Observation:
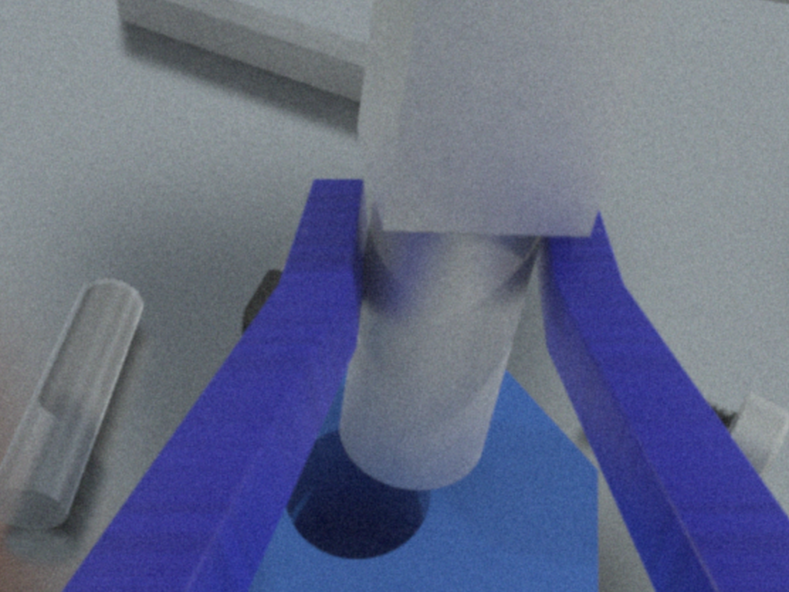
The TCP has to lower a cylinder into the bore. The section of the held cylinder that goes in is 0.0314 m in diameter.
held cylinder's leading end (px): x=412, y=430
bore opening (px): x=358, y=488
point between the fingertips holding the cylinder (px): x=451, y=211
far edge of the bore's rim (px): x=368, y=427
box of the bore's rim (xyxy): [284, 426, 430, 559]
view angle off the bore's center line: 31°
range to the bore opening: 18.4 cm
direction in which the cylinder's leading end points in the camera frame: [-0.17, 0.84, 0.51]
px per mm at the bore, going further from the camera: 4.2
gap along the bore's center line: 11 mm
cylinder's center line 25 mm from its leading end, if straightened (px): x=424, y=355
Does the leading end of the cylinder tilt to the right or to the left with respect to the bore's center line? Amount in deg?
2° left
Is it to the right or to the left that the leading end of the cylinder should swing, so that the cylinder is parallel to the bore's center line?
right
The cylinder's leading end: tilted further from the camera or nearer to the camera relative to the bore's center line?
nearer
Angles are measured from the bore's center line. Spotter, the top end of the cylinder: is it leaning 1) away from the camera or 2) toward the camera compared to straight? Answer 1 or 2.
1
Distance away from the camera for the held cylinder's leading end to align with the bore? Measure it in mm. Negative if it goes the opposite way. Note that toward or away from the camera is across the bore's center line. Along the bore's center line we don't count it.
-9
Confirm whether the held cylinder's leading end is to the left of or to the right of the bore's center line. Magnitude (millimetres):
10 mm right
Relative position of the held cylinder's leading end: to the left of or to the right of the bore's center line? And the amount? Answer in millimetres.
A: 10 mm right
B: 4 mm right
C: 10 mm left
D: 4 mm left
A
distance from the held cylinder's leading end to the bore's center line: 13 mm
